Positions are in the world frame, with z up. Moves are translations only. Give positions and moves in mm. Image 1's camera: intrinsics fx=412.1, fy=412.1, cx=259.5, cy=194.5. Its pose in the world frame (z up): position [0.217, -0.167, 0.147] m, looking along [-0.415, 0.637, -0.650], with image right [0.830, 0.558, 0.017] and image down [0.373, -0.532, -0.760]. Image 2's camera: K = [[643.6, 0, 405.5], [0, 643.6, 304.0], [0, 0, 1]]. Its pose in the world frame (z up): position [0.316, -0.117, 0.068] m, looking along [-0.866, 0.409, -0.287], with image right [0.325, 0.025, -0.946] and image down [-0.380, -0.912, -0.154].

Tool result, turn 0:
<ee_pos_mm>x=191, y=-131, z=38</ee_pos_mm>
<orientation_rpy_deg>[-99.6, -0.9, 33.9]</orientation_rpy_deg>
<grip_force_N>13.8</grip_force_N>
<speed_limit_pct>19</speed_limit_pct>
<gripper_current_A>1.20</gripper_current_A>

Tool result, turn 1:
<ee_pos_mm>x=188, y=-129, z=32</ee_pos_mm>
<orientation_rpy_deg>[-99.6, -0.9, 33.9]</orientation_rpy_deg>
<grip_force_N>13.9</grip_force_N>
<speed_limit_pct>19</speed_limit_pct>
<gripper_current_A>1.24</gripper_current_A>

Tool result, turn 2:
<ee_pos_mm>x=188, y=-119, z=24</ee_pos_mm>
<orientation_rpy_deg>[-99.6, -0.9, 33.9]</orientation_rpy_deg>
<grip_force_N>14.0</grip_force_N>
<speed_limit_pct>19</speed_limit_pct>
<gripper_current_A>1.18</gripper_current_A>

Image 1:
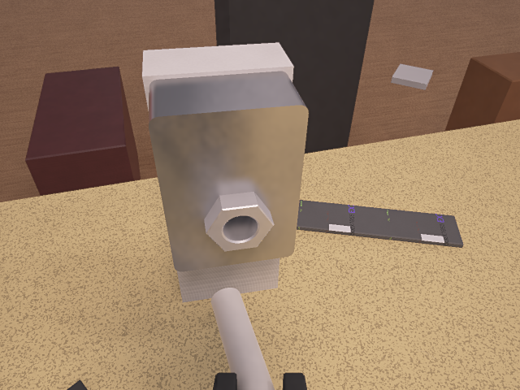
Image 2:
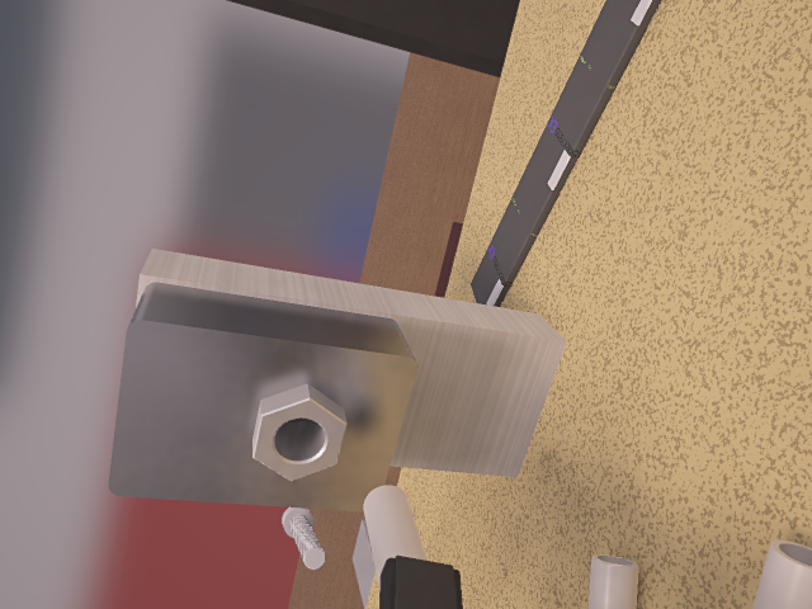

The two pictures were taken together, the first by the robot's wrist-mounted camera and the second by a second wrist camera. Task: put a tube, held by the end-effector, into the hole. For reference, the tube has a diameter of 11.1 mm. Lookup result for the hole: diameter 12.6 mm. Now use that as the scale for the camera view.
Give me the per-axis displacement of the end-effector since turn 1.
x=0, y=10, z=-8
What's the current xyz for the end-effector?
x=188, y=-119, z=24
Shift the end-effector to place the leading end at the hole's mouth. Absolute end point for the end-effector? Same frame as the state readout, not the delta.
x=185, y=-105, z=46
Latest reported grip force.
14.0 N
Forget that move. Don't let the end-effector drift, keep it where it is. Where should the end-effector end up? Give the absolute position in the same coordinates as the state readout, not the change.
x=188, y=-119, z=24
